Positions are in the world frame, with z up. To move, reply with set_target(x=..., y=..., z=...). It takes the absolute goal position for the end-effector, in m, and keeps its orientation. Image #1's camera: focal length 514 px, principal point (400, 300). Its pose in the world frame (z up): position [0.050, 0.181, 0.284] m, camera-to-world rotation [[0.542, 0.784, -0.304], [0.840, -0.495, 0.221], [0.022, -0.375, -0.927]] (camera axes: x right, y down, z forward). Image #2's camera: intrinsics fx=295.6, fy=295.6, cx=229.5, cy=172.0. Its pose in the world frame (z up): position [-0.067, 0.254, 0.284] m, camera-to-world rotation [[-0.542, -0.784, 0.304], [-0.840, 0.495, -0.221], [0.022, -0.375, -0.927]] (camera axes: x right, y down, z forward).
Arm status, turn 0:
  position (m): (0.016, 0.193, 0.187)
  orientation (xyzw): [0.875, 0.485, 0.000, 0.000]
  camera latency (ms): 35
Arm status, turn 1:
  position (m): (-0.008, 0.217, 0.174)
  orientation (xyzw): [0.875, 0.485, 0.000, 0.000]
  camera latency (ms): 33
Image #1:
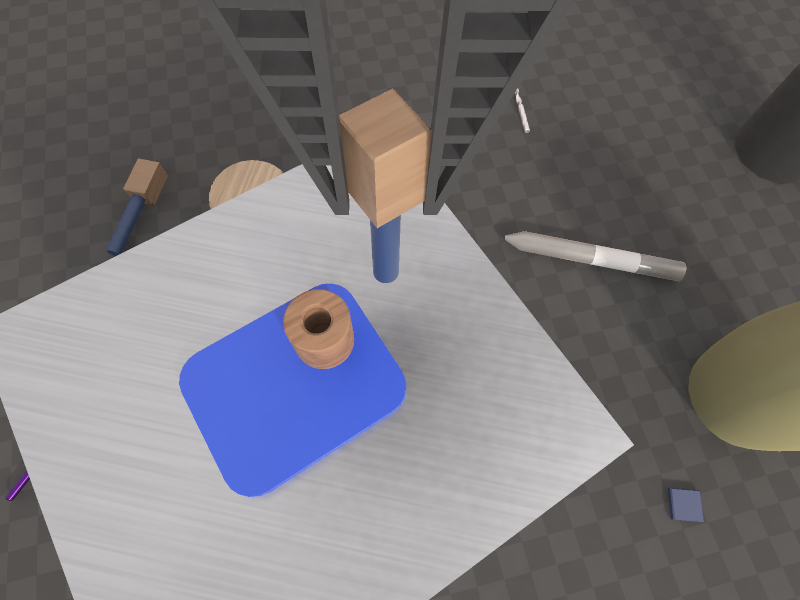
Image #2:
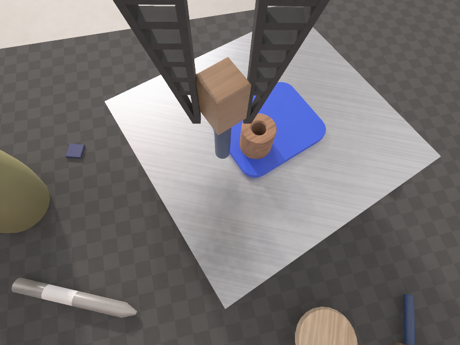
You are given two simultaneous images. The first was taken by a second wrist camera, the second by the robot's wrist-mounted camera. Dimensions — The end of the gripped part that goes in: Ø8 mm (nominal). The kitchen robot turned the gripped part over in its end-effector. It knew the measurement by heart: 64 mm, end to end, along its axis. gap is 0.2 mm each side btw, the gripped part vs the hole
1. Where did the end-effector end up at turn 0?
(0.016, 0.193, 0.187)
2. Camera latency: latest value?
33 ms
